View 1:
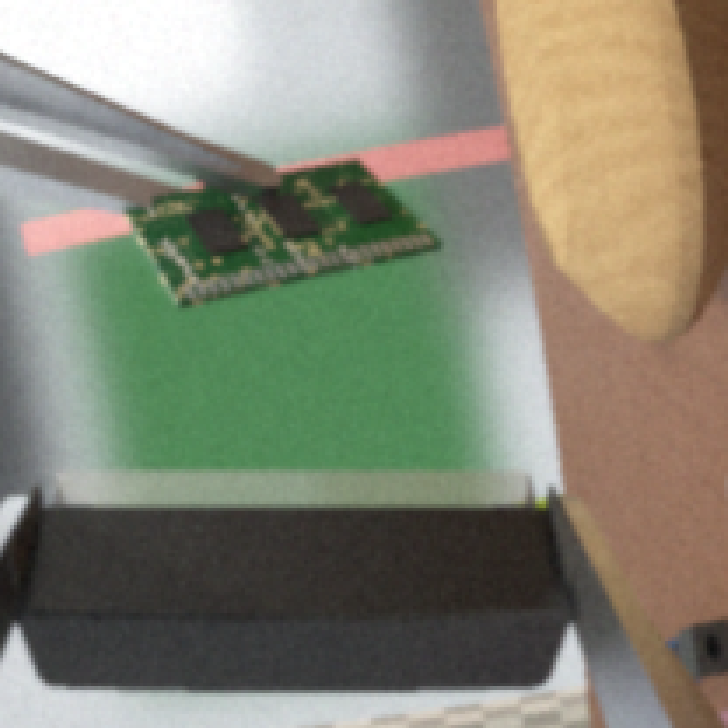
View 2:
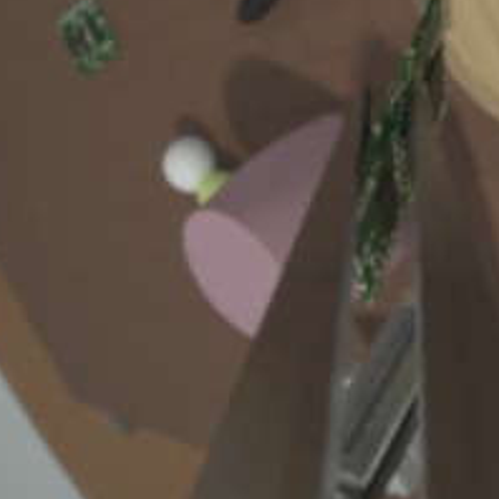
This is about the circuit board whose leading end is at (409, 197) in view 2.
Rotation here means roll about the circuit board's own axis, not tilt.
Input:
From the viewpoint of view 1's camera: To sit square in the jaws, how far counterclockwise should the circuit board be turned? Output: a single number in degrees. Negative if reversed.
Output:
-18.4
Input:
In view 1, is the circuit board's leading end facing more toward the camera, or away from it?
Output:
Toward
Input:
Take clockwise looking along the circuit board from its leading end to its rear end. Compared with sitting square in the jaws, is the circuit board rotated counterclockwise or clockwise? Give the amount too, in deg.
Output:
Counterclockwise, 18.4 deg
